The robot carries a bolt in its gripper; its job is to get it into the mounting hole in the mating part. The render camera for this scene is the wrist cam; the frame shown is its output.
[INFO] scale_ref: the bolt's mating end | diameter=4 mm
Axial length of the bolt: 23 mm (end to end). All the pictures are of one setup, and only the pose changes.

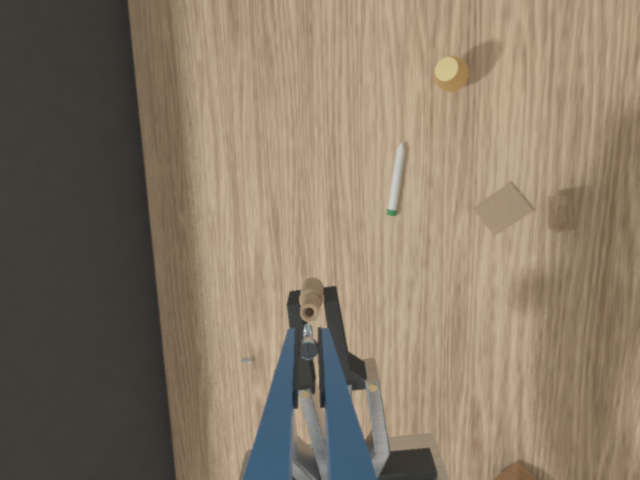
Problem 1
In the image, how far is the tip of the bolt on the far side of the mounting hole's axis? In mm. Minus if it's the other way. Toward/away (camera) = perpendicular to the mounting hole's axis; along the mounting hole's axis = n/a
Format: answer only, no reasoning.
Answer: 3
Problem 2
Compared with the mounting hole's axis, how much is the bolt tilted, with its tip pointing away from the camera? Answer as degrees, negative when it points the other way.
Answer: 5.6
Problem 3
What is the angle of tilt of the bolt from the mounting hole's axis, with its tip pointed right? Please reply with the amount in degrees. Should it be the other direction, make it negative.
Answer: -2.9
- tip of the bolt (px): [308, 327]
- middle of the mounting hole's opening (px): [309, 313]

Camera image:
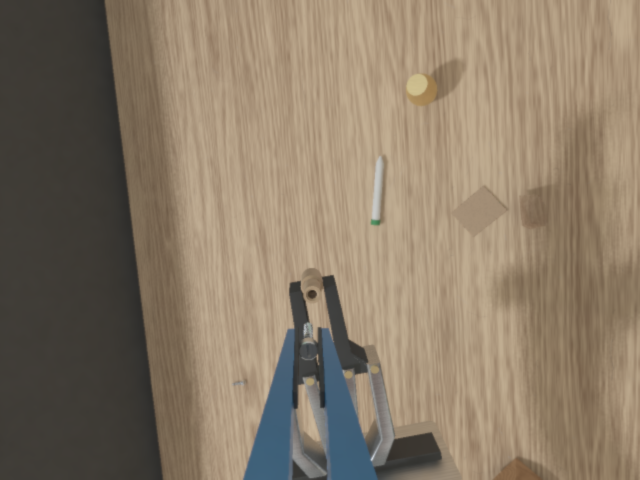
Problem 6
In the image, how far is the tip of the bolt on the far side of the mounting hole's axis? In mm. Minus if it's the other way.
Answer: 8
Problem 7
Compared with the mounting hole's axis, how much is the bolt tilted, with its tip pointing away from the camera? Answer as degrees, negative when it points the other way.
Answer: -1.8
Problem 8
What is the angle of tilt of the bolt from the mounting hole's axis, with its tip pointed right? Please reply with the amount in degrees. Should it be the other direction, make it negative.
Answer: 0.1
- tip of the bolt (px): [308, 326]
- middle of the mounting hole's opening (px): [312, 294]

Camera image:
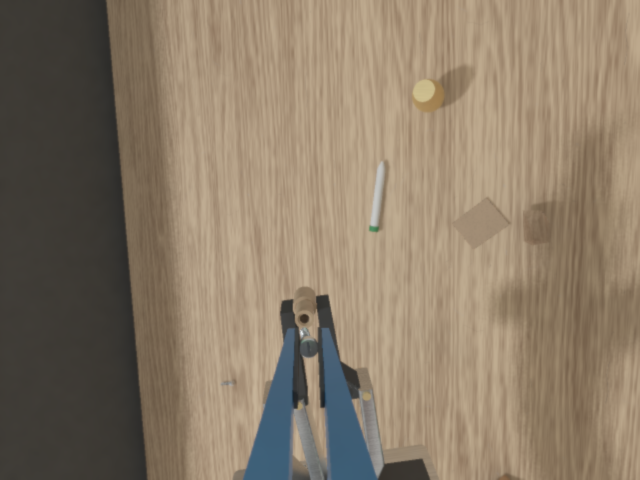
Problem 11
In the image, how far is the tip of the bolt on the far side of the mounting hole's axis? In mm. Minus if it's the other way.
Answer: 2
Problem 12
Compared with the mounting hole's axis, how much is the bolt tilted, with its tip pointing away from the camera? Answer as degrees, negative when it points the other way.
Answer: 7.6
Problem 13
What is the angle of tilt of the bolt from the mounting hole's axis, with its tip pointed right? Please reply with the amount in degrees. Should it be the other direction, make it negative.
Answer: -4.5
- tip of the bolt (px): [304, 331]
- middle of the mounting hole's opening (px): [304, 319]

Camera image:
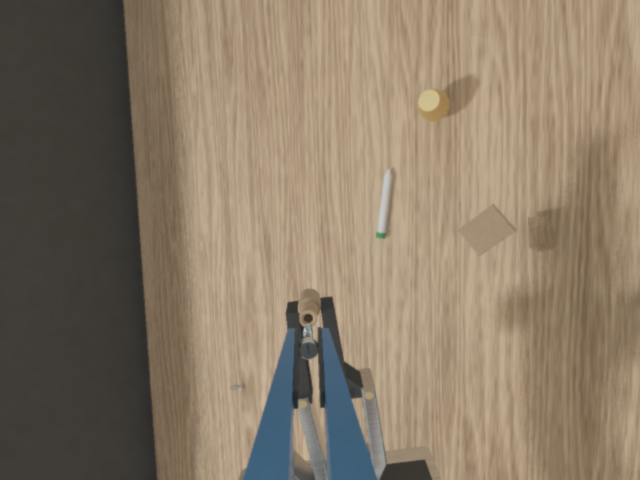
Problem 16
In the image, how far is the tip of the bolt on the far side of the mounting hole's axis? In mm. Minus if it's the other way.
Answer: -3
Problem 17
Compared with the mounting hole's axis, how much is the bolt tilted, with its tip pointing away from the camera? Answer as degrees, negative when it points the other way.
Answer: 0.7
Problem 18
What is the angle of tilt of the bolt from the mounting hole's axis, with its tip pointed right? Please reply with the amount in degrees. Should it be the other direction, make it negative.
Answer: -1.6
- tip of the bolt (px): [308, 327]
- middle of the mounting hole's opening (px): [308, 319]

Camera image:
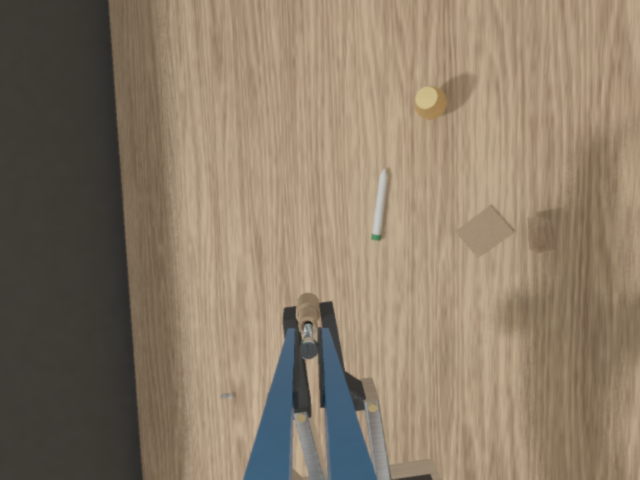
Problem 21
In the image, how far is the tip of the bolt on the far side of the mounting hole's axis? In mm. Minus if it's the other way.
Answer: 0
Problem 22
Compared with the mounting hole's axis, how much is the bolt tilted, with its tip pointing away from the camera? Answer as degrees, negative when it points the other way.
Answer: 0.0
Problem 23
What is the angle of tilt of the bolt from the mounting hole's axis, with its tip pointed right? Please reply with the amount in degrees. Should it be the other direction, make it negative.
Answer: 0.0
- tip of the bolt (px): [308, 327]
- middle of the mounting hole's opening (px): [308, 326]
